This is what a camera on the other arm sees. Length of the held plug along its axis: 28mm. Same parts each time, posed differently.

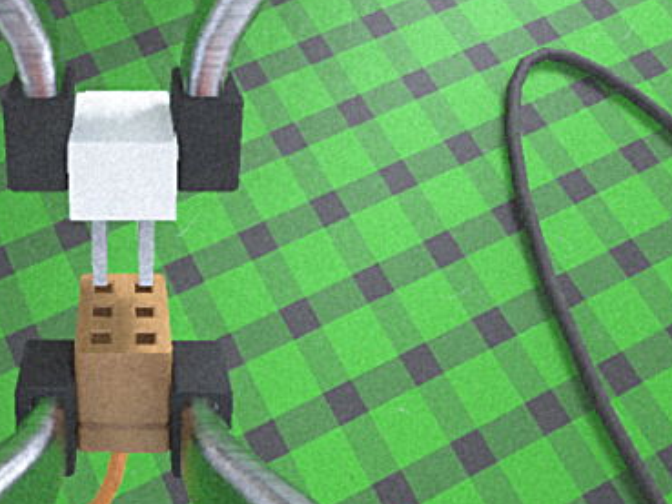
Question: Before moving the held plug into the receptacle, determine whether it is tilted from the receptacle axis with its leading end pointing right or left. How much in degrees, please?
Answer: 0°

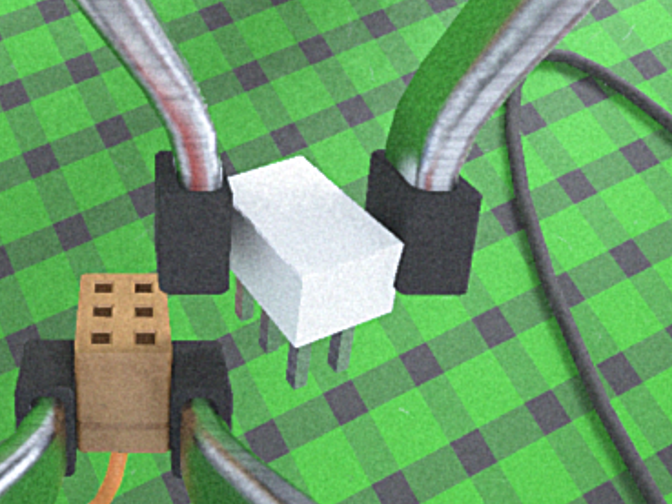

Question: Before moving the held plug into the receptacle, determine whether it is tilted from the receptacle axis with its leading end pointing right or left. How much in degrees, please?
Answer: 1° right

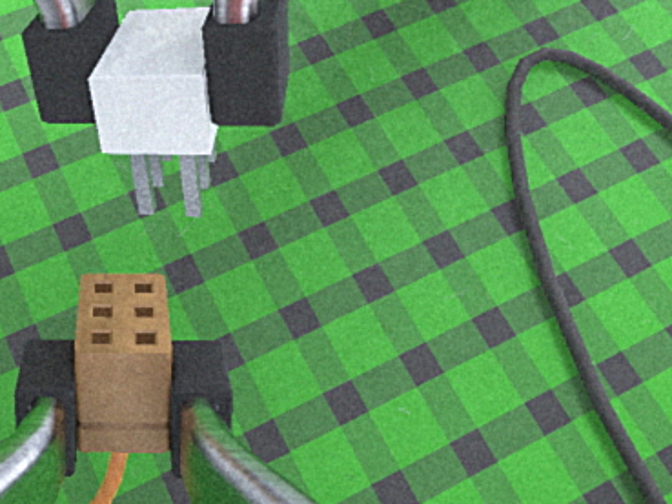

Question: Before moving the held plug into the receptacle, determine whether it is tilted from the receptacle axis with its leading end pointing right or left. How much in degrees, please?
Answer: 8° right

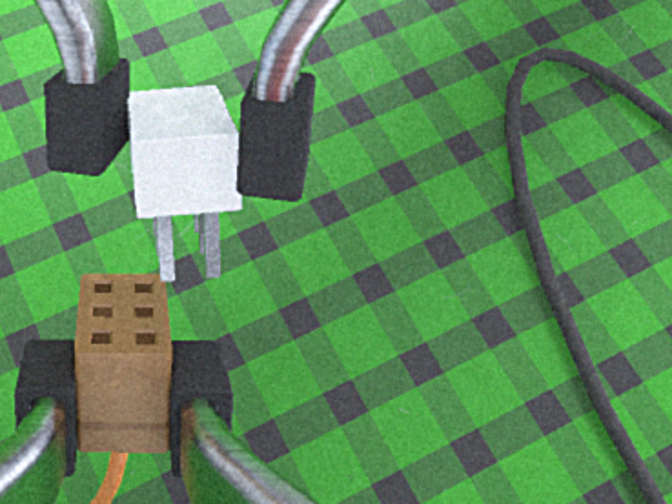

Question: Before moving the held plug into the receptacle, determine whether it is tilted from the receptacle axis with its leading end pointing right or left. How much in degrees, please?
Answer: 4° right

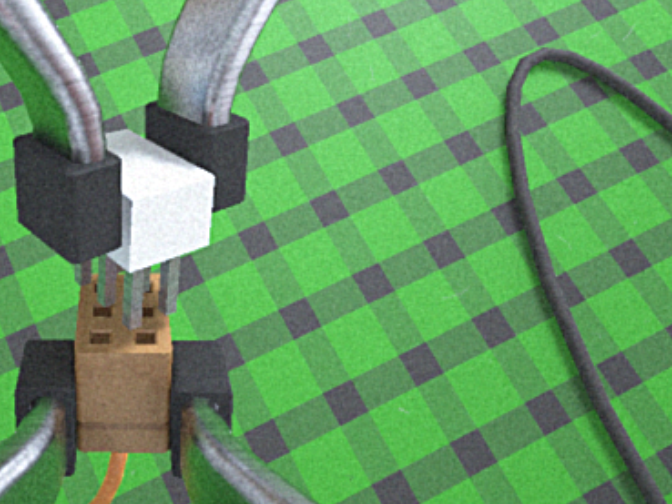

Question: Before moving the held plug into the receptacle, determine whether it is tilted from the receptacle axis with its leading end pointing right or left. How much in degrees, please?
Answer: 2° left

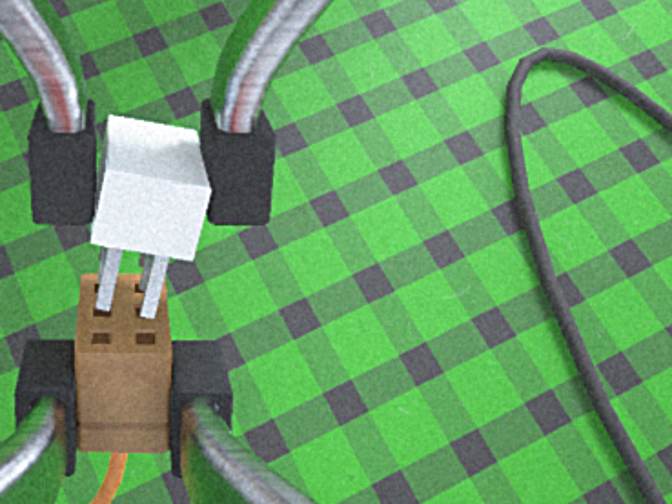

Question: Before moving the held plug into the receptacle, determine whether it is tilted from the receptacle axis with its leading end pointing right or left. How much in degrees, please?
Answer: 11° left
